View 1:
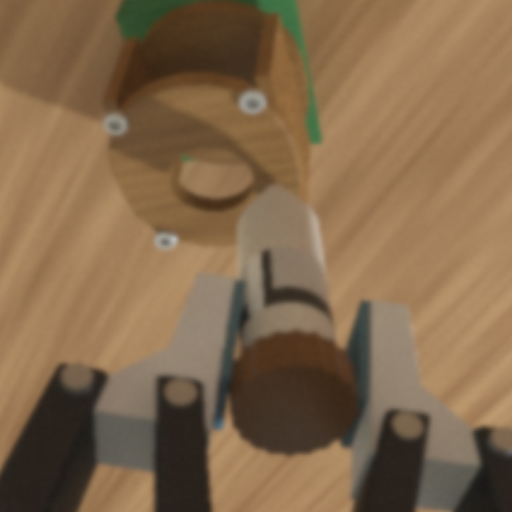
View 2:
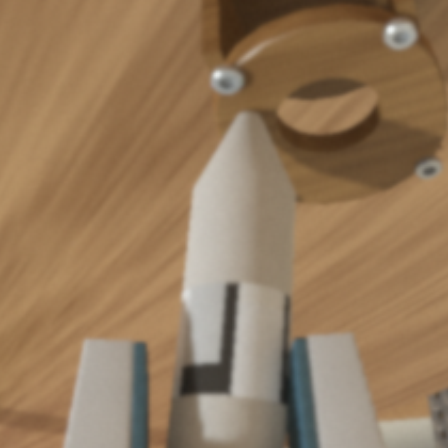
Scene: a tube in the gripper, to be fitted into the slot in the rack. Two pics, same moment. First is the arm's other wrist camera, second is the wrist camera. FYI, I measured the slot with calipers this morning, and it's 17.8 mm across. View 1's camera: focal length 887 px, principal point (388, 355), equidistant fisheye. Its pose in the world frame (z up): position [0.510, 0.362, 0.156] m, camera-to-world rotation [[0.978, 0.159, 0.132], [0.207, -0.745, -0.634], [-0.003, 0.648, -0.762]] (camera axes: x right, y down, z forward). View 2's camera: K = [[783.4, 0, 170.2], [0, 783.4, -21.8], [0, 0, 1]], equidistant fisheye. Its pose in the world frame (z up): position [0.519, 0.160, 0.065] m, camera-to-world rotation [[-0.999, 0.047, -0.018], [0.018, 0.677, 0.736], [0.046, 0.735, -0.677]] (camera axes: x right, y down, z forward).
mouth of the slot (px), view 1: (210, 180)
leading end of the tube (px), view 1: (274, 192)
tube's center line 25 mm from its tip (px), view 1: (280, 261)
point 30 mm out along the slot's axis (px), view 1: (192, 289)
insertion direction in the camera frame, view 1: [-0.02, -0.80, 0.60]
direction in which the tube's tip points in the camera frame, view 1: [-0.15, -0.66, 0.74]
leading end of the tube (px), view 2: (249, 118)
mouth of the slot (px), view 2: (329, 116)
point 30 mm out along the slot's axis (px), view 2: (353, 268)
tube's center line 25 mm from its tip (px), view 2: (240, 259)
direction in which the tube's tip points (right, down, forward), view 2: [0.10, -0.74, 0.67]
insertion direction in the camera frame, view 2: [0.03, -0.58, 0.81]
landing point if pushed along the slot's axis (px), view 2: (248, 115)
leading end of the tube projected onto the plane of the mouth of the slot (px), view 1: (275, 190)
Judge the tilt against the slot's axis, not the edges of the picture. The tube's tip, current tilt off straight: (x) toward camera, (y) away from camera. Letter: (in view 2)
x
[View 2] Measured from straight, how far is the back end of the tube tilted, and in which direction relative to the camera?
11.1°, away from the camera
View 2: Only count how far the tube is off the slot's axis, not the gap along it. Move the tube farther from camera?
Yes
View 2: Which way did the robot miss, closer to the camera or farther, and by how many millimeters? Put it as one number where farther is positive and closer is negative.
-2.6 mm
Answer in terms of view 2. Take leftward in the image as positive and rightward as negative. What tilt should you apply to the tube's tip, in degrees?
6.4°
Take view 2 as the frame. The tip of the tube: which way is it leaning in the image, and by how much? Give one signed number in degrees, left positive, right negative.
-6.4°
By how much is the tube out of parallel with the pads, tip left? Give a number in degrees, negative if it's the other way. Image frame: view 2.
-6.5
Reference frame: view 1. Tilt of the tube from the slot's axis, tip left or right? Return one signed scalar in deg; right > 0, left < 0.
-4.5
